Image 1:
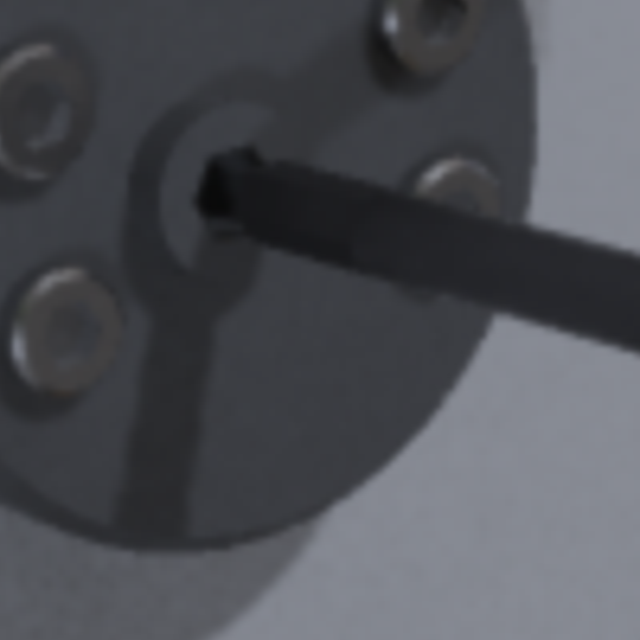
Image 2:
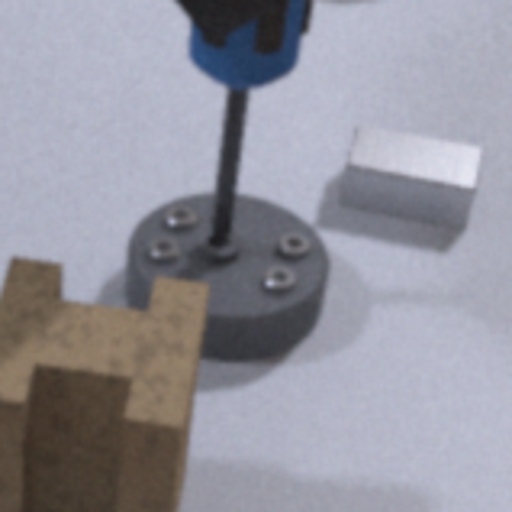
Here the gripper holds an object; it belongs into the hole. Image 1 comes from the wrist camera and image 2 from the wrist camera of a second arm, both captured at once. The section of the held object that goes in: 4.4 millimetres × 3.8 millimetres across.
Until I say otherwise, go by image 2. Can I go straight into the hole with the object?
Yes. It's lined up and straight, so push it straight in.
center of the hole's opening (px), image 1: (235, 193)
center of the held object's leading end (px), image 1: (266, 200)
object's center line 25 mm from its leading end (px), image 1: (590, 290)
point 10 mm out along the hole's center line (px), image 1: (355, 226)
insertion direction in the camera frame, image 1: [-0.67, -0.22, 0.71]
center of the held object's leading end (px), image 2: (220, 231)
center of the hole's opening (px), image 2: (218, 240)
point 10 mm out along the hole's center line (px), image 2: (223, 202)
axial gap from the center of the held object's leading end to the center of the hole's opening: 2.4 mm
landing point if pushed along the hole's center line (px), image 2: (219, 240)
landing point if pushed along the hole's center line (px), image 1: (237, 193)
